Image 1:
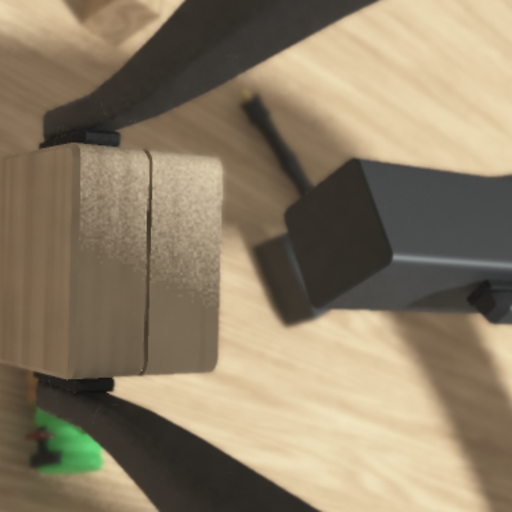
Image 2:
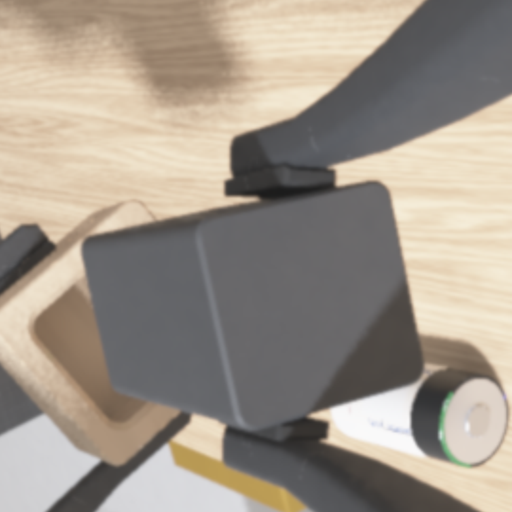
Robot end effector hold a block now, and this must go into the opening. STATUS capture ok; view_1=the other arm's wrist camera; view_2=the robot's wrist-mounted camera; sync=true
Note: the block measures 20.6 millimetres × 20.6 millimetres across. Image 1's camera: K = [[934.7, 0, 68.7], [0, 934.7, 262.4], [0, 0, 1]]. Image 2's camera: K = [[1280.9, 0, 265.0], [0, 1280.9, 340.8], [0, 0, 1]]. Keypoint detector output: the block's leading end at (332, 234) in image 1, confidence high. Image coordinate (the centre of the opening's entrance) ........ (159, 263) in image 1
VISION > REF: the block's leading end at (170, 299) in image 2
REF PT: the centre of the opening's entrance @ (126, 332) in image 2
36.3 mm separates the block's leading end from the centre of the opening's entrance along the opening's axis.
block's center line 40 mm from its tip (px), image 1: (485, 247)
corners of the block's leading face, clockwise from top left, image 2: (80, 240), (225, 208), (256, 355), (115, 393)
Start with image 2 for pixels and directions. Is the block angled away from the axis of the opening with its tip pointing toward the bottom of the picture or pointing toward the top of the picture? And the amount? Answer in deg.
up, 1°
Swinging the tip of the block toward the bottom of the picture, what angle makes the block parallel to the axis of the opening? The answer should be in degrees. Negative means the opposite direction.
+1
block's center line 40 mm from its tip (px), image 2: (291, 302)
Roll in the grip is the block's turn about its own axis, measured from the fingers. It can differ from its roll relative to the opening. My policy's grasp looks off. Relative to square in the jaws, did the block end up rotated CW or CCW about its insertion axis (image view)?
CCW
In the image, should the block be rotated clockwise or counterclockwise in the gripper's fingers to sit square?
clockwise
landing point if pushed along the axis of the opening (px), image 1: (160, 226)
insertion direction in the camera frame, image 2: [-0.36, -0.01, 0.93]
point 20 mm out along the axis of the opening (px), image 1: (259, 265)
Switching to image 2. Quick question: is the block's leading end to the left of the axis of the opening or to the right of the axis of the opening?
left
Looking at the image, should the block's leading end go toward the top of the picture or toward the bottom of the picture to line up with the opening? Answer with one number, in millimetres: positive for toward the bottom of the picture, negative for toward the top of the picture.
+4.4
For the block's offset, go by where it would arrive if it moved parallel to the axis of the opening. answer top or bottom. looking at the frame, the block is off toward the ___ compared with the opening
top
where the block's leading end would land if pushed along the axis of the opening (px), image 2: (103, 303)
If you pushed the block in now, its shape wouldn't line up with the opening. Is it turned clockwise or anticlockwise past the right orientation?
It's turned clockwise past it.
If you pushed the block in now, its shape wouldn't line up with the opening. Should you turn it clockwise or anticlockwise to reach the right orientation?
Turn it anticlockwise.
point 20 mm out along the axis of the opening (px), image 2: (162, 333)
